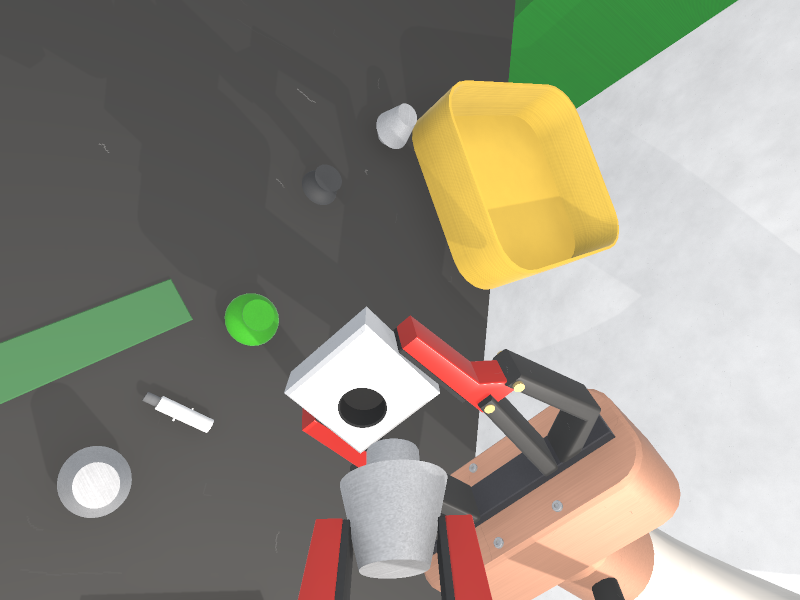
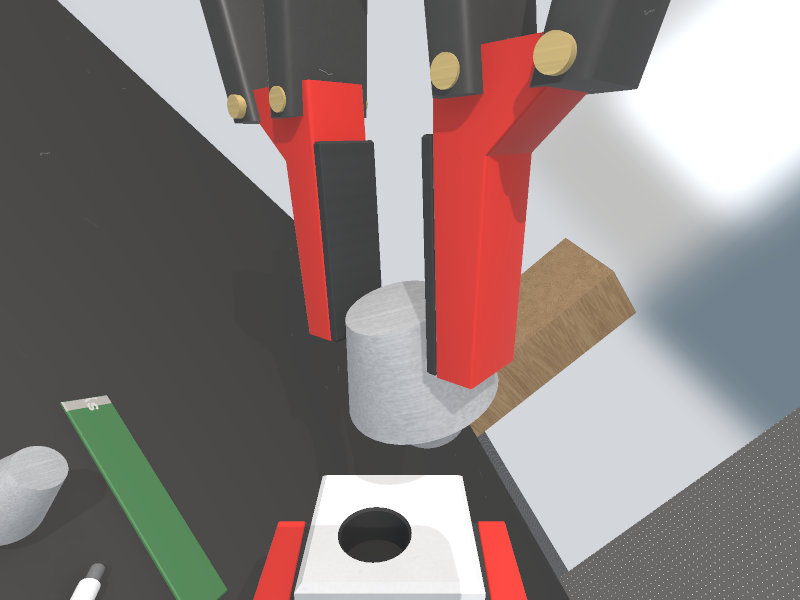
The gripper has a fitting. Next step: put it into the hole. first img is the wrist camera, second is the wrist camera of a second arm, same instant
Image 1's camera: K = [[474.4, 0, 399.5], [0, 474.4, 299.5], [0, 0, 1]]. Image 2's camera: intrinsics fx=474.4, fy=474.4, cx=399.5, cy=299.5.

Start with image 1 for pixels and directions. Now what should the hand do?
Tilt the fitting's tail end 23° toward the viewer, pivoting on its leading end. Shift the fitting 10.7 mm to the left and 9.0 mm away from the viewer. Then push it straight in.

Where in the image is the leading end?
x=392, y=450

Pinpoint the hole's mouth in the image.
x=362, y=408

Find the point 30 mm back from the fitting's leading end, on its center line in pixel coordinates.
x=394, y=555

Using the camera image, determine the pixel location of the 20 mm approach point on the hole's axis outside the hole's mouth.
x=360, y=444

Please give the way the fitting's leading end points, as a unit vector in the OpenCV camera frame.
[-0.02, -0.73, 0.68]

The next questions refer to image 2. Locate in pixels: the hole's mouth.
x=374, y=532

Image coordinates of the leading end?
x=432, y=420

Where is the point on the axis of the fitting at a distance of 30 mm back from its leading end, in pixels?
x=398, y=319

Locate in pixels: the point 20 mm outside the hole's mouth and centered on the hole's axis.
x=373, y=465

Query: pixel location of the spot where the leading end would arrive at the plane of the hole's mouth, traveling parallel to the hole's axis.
x=429, y=536

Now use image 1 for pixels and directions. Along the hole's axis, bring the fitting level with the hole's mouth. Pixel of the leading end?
x=391, y=389

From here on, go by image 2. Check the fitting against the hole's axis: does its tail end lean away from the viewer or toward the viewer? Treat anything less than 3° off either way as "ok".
Toward

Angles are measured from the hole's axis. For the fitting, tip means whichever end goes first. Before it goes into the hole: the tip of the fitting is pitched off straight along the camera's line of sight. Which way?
Away from the lens

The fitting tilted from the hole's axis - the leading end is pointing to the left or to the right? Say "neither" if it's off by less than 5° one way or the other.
Right

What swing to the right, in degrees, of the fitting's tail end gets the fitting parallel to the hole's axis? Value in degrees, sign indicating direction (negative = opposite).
15
